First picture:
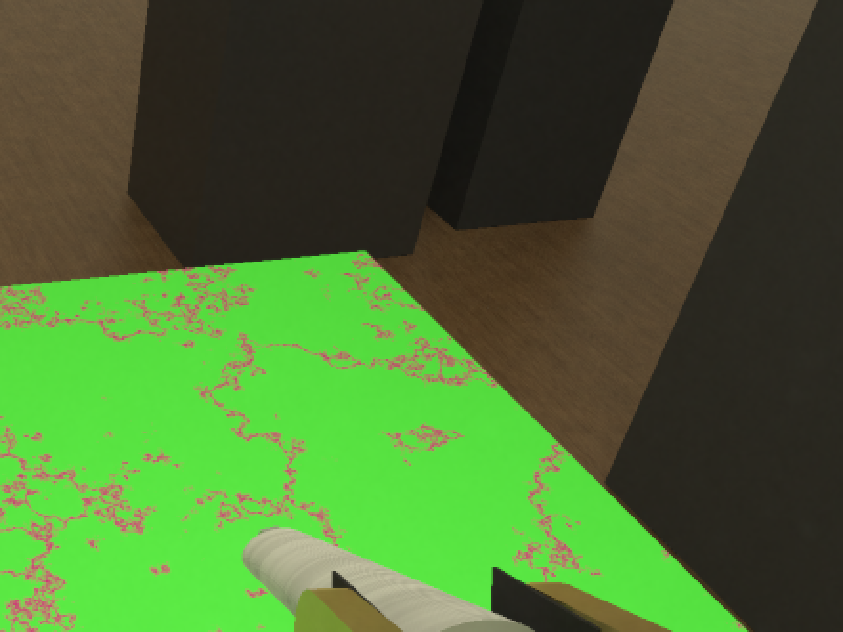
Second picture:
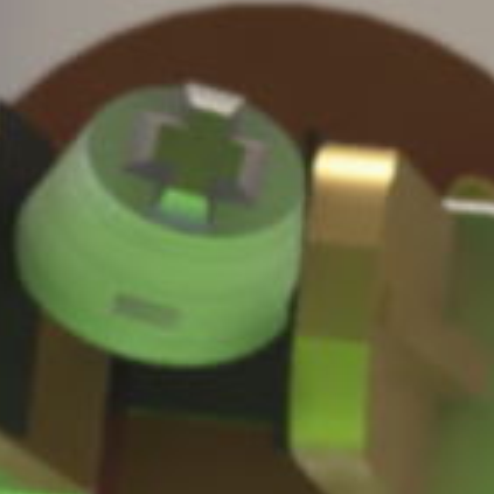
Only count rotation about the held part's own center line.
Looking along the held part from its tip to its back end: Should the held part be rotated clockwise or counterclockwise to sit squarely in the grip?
Counterclockwise
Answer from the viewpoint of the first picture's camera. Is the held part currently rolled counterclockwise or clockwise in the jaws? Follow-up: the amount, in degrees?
9° counterclockwise
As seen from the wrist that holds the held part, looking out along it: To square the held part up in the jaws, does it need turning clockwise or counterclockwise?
Clockwise
